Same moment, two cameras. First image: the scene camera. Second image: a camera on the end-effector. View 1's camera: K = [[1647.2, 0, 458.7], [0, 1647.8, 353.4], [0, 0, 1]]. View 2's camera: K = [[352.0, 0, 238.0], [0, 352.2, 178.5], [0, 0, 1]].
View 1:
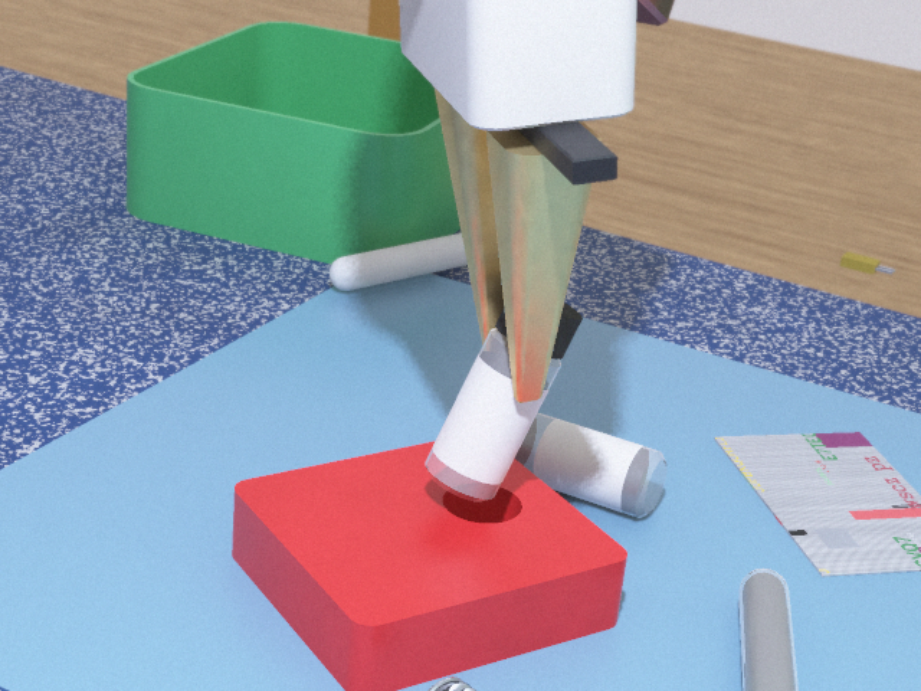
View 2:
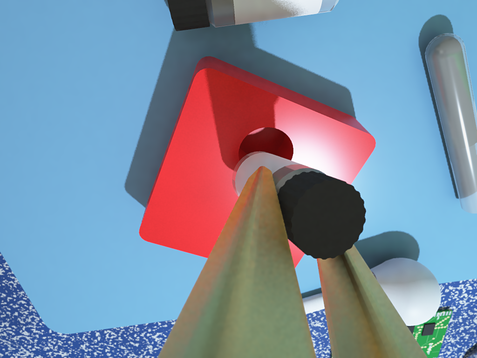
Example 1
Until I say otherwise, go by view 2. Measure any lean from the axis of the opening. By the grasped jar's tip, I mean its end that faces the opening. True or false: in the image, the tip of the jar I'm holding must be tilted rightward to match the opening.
True

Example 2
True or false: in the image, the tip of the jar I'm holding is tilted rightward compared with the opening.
False

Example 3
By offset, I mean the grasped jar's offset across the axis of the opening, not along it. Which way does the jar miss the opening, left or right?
left

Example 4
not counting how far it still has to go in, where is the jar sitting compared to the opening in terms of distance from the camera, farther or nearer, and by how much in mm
farther, 6 mm

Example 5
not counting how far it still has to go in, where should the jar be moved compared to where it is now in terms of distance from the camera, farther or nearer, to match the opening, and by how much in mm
nearer, 6 mm

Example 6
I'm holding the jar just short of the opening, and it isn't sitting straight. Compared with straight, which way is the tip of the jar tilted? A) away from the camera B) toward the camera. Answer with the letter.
A

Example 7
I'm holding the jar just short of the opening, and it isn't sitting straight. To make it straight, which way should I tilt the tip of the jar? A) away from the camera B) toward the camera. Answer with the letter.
B

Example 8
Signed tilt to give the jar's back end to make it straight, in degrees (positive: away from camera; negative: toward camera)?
+15°
